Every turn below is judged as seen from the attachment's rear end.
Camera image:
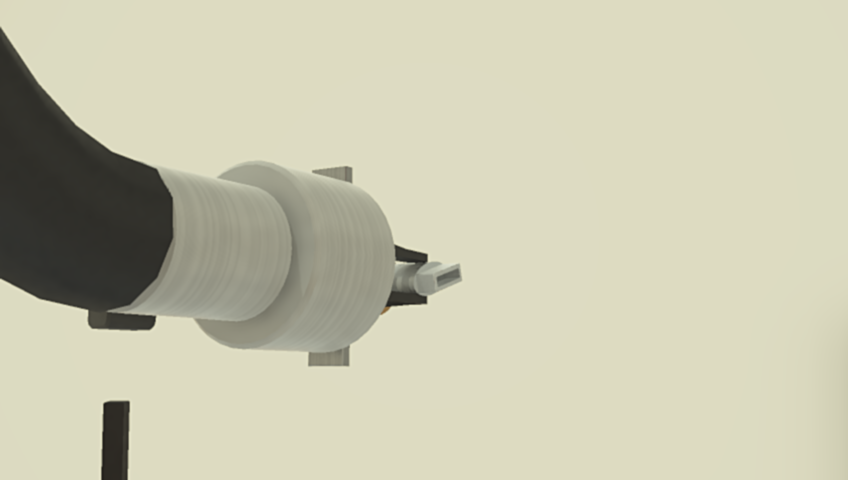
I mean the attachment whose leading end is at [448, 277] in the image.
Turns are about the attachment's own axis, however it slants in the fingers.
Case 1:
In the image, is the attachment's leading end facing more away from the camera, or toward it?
toward
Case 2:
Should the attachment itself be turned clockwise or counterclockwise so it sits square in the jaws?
counterclockwise
